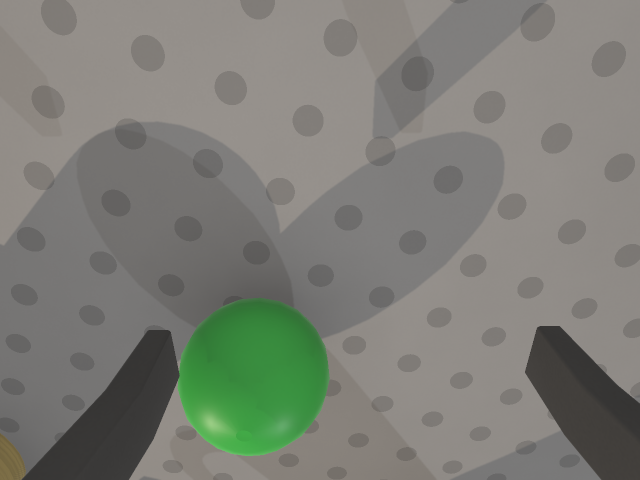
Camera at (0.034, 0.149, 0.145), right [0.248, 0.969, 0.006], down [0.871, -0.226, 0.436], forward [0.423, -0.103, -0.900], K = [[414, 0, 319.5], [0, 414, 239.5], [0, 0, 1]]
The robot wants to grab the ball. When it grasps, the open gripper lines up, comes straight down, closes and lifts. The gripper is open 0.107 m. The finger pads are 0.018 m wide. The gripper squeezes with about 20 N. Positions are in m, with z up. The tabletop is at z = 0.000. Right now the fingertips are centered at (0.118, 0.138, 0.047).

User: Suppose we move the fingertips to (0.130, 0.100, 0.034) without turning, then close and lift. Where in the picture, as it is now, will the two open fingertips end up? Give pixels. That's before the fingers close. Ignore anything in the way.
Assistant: (100, 372) and (405, 369)

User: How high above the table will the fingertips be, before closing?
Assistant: 0.034 m

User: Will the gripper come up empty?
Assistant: No.
